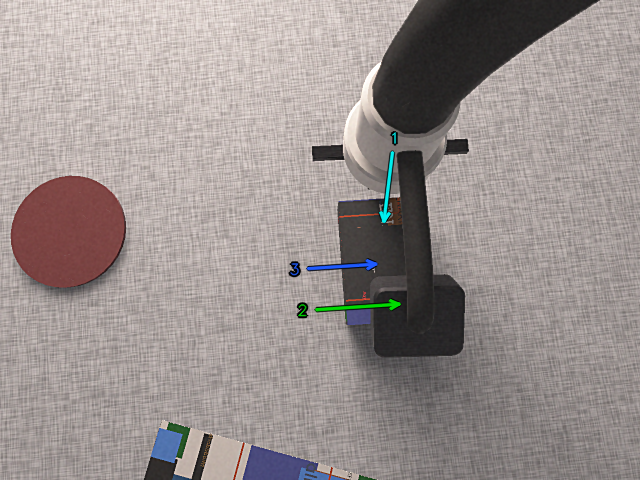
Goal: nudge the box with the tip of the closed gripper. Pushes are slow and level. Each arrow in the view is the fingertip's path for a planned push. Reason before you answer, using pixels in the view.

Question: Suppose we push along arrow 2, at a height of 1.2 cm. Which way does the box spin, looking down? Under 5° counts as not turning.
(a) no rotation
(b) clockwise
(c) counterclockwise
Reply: Center of mass: (381, 261)
Path: (316, 309) to (398, 304)
Looking along the push, its line passes 3.7 cm right of the center of mass.
Pushing on the right turns it counterclockwise.
Answer: c
